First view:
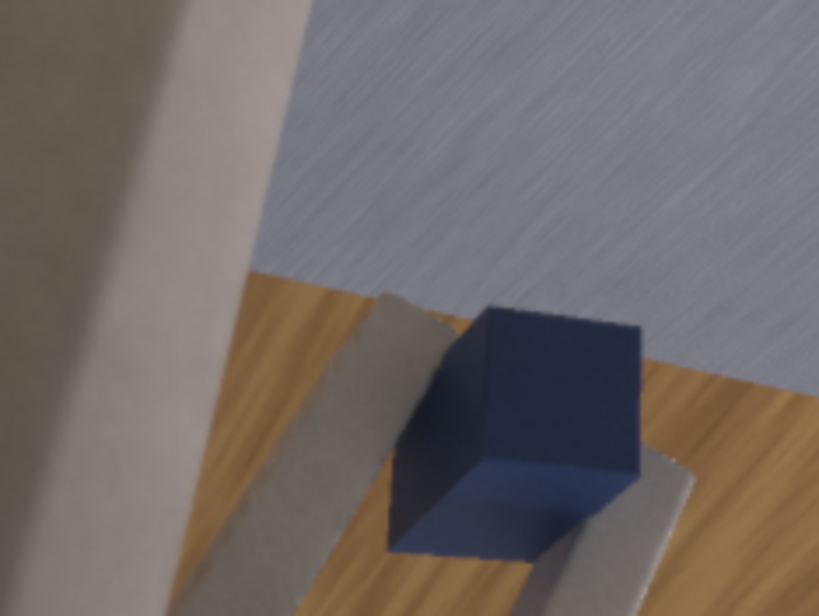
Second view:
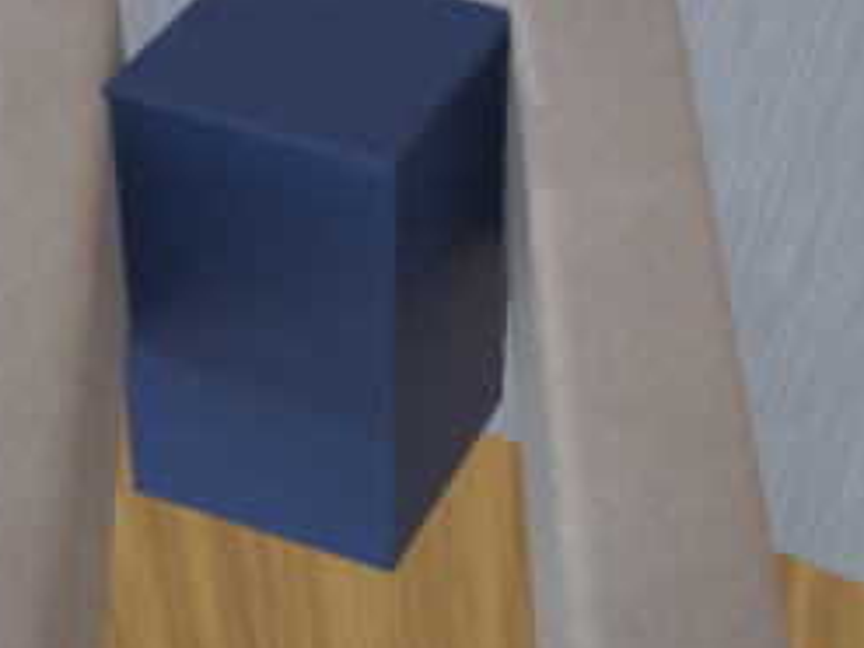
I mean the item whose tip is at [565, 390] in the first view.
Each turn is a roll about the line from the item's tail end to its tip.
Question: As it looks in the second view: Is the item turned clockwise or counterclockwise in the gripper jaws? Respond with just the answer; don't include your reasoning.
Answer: Clockwise
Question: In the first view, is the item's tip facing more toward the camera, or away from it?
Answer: Toward
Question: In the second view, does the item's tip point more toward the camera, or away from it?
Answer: Away
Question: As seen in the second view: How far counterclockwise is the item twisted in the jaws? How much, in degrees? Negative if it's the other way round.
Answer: -26
